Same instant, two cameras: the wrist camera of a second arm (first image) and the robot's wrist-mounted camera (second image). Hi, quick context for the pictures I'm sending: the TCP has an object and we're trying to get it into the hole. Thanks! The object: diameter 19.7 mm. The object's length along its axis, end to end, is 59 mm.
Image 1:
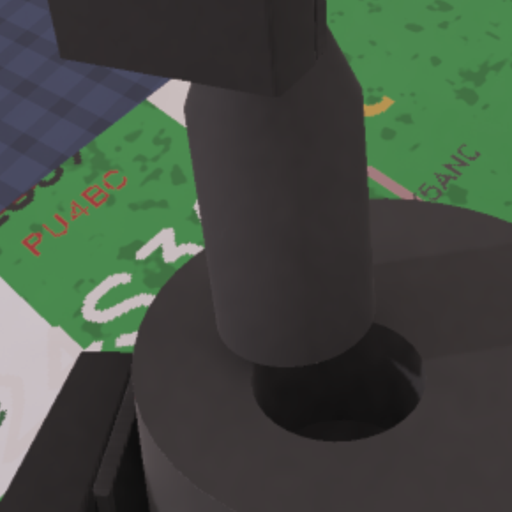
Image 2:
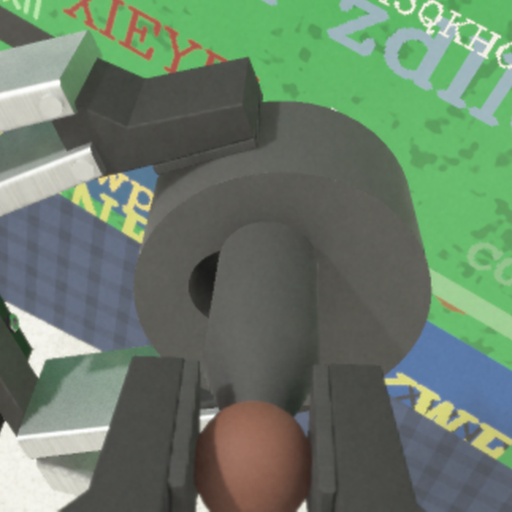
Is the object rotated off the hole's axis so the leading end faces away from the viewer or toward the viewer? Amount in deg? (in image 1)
away, 1°
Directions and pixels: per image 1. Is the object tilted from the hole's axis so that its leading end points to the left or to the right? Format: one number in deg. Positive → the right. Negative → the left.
3
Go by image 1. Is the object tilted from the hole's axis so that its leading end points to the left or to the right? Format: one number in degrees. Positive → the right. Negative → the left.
3
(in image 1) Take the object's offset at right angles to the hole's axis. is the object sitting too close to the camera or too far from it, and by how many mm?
too far from the camera, 9.1 mm
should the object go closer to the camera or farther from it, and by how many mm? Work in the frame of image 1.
closer to the camera, 9.1 mm
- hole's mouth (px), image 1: (339, 374)
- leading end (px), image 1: (296, 313)
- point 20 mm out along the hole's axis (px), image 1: (337, 232)
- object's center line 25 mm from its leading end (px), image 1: (278, 139)
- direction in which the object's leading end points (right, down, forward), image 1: [0.04, 0.89, 0.45]
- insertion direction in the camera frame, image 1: [-0.01, 0.90, 0.44]
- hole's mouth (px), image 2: (237, 288)
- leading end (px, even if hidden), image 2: (268, 262)
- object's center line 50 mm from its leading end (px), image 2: (253, 461)
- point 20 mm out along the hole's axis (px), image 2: (233, 358)
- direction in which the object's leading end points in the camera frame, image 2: [0.07, -0.44, 0.90]
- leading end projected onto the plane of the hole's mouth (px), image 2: (268, 256)
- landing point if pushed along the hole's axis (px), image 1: (297, 324)
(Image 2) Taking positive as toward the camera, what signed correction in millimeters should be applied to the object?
-8.4 mm
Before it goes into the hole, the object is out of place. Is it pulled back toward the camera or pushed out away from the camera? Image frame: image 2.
Pulled back
